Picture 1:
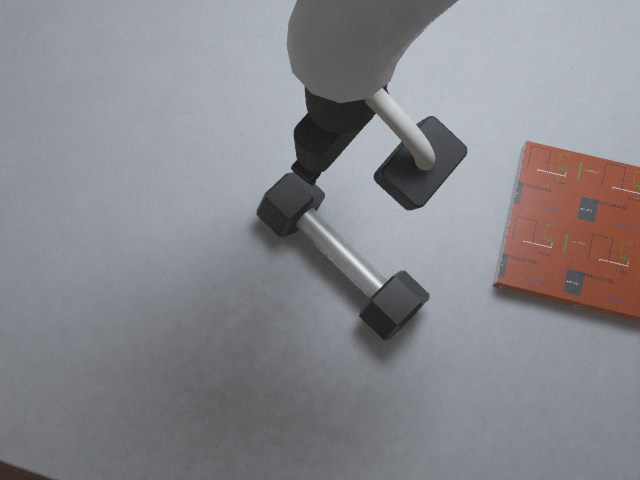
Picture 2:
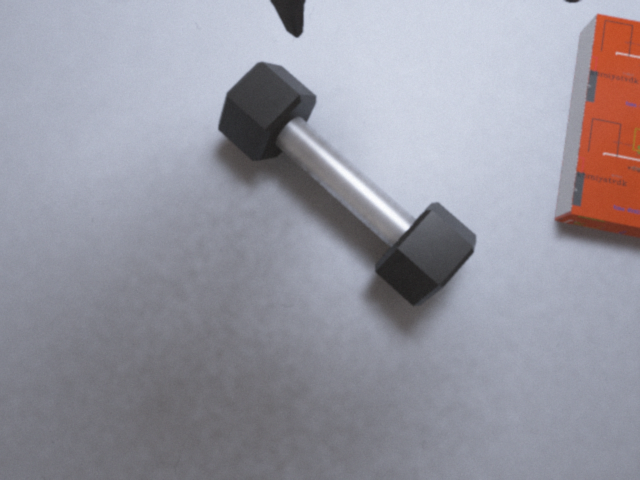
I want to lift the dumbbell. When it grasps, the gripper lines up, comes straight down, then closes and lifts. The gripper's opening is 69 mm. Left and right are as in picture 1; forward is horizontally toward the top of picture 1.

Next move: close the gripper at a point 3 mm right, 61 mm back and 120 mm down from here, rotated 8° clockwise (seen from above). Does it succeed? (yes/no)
yes
